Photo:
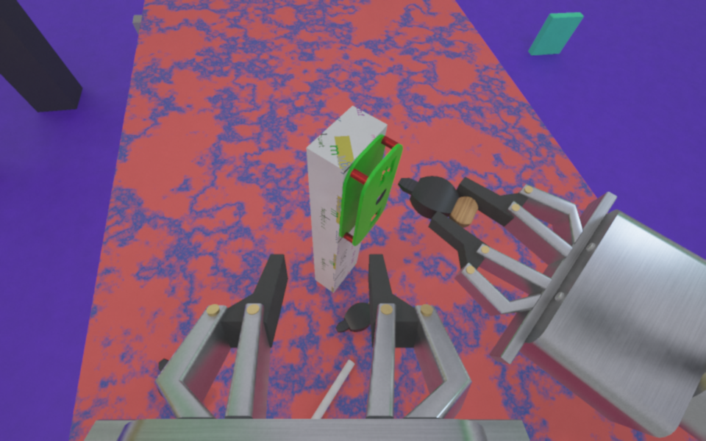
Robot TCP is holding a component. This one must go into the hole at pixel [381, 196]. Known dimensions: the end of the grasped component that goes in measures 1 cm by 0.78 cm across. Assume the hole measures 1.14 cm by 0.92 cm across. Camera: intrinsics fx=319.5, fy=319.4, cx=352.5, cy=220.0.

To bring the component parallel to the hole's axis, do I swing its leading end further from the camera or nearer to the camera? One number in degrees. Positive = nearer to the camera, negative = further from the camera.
-4
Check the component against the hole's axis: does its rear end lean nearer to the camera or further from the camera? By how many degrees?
Further, 4 deg
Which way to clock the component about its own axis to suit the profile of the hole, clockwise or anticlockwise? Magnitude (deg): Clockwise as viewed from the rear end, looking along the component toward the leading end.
Hard to tell from this view: probably between 33 deg clockwise and 1 deg clockwise. A closer look or another angle would help.
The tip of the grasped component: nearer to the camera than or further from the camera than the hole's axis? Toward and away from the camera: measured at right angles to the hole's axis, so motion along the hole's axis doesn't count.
Further
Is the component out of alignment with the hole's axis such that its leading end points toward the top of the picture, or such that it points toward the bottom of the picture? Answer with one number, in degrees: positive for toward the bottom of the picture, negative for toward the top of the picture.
+5
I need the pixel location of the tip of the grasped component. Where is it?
[399, 181]
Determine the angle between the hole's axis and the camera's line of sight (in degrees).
78 deg
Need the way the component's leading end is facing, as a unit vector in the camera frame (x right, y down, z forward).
[-0.87, -0.46, 0.18]
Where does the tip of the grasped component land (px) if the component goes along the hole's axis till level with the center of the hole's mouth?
[396, 179]
